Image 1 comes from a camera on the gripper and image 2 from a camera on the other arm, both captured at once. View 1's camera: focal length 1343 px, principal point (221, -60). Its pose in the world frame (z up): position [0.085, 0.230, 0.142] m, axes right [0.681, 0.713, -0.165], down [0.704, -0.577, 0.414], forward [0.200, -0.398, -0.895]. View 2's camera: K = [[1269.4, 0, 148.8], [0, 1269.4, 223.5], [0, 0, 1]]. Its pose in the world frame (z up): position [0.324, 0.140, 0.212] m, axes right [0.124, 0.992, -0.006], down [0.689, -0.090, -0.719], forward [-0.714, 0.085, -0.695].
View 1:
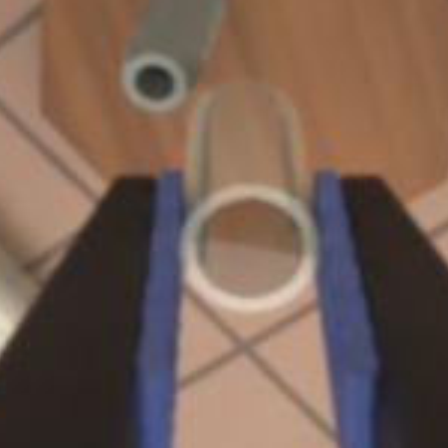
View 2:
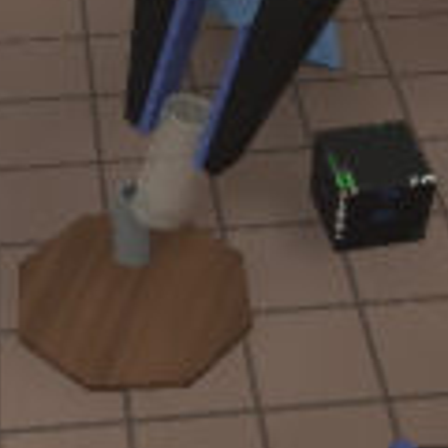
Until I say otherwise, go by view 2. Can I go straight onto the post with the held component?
Not yet. Tilt the held component's back end 14 degrees left and 4 degrees to the near side, pivoting on its leading end. Move the held component 5.7 mm left and 8.8 mm to the far side. Then guide it straight on.
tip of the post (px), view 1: (154, 83)
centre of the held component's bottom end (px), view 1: (244, 129)
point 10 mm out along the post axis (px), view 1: (133, 134)
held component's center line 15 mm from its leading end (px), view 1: (247, 189)
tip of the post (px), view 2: (131, 192)
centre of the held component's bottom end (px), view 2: (158, 212)
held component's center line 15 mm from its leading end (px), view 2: (176, 158)
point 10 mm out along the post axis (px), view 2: (131, 157)
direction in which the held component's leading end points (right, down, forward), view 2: [-0.24, 0.74, 0.63]
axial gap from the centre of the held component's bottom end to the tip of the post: 1.9 mm
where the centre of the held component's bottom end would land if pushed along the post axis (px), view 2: (158, 219)
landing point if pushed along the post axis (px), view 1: (247, 120)
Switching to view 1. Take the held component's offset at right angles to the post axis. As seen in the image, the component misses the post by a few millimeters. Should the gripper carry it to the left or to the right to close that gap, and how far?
To the left, 10.5 mm
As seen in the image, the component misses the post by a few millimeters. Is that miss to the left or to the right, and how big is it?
To the right, 10.5 mm
